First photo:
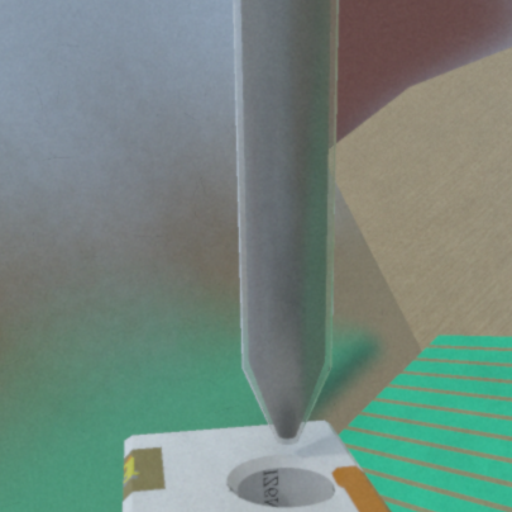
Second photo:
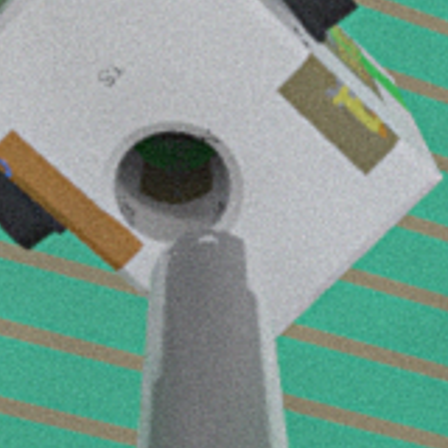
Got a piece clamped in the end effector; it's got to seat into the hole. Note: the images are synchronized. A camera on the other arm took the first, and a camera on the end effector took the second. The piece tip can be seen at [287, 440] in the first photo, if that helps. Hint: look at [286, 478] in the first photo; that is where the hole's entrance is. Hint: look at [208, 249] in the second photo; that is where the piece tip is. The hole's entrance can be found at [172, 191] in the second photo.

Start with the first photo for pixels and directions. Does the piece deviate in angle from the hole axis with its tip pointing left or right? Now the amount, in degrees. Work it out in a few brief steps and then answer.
Tip at [287, 440]
50 mm back along its center line: [285, 46]
If it were straight, that would be at [284, 45]
The difference has a component of 1.0 px right
At about 8.53 px/mm, that's 1.0 / 8.53 = 0.1 mm
Its back end leans asin(0.1 / 50) = 0° that way
Final answer: 0°
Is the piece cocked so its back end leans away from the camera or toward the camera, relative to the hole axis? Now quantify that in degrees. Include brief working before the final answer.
If it were straight, the piece would be seen about 67° from end-on
It's seen about 68° from end-on
Its back end leans 68 - 67 = 1° away from the camera, so its tip points toward the camera
Final answer: 1° away
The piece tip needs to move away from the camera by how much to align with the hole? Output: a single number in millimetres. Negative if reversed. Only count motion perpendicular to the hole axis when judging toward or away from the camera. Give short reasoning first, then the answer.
The first photo: tip at [287, 440], hole at [286, 478]
The second photo: tip at [208, 249], hole at [172, 191]
Let g be the gap along the axis, d the offset away from the first photo's camera, and s the offset to the right in the first photo
s ≈ 0.2 mm
In the first photo it looks 5.4 mm out along the axis: 0.9 g + 0.44 d = 5.4
In the second photo it looks 4.4 mm across the axis (right is positive): 0.63 d - 0.78 s = 4.4
Solving: g = 2.5 mm, d = 7.2 mm
Final answer: -7.2
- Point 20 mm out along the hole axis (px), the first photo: [285, 332]
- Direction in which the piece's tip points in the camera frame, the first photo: [0.01, 0.94, 0.34]
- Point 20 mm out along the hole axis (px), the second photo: [168, 250]
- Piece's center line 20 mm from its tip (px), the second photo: [209, 318]
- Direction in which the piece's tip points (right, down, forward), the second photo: [-0.02, -0.34, 0.94]
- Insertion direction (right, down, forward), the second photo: [-0.01, -0.33, 0.94]
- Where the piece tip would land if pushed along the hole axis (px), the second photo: [208, 242]
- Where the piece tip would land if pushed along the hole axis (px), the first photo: [287, 456]
